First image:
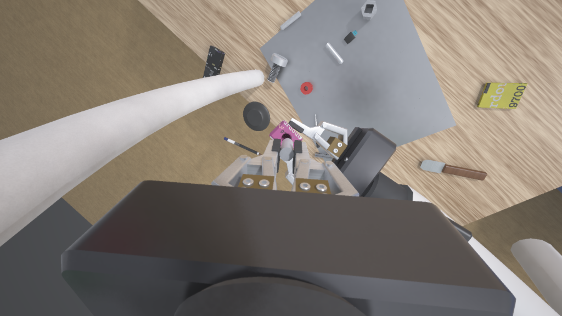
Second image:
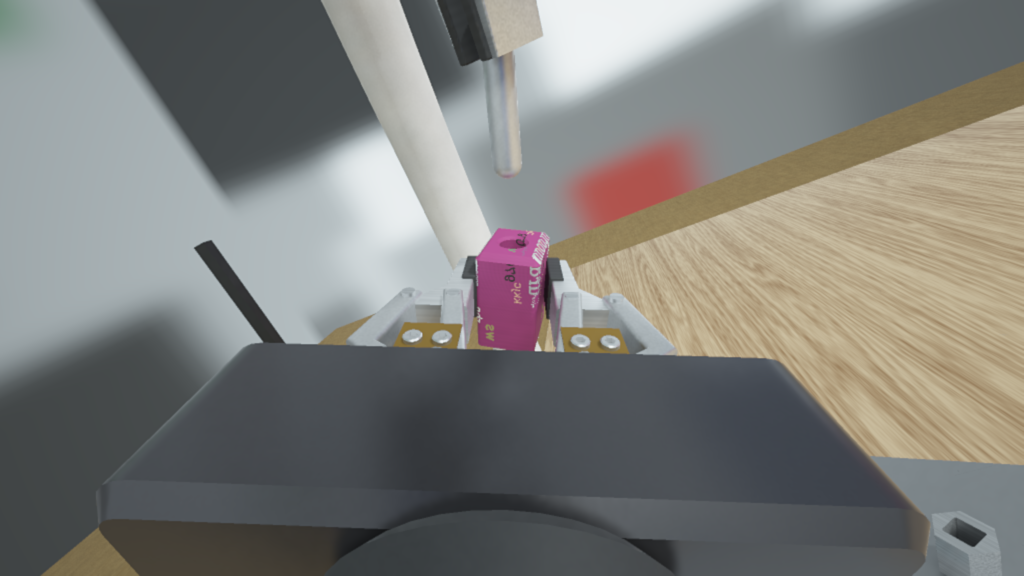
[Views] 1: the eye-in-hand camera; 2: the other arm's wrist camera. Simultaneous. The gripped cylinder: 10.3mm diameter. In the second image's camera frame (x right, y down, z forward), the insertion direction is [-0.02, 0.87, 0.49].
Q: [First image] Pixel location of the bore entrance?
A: (286, 138)
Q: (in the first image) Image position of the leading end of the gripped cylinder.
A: (287, 142)
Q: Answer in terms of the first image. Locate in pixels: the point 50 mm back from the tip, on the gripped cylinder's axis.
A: (286, 154)
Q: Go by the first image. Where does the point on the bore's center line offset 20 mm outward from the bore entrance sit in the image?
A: (287, 139)
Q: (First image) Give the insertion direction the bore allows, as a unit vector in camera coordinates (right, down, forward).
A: [-0.02, -0.15, 0.99]
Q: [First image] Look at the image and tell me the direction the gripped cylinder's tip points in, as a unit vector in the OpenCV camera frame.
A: [0.06, -0.22, 0.97]
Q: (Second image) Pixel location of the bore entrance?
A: (512, 242)
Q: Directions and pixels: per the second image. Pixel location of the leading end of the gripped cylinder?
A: (508, 178)
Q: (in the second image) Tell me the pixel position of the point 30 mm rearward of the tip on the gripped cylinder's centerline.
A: (500, 83)
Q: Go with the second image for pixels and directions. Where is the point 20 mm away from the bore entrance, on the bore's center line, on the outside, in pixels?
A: (514, 191)
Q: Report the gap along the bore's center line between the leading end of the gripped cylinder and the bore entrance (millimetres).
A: 25.1 mm
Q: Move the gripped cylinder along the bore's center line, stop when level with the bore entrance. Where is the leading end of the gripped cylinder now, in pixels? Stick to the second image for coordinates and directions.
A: (507, 243)
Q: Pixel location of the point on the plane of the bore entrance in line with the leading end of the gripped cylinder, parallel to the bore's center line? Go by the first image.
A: (286, 140)
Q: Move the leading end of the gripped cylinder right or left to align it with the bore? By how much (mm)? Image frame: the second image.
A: right, 2.2 mm
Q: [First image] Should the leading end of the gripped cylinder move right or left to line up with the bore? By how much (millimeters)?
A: right, 0.2 mm
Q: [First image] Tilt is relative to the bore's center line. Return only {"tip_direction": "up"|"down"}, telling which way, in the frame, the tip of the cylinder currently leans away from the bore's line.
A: {"tip_direction": "up"}
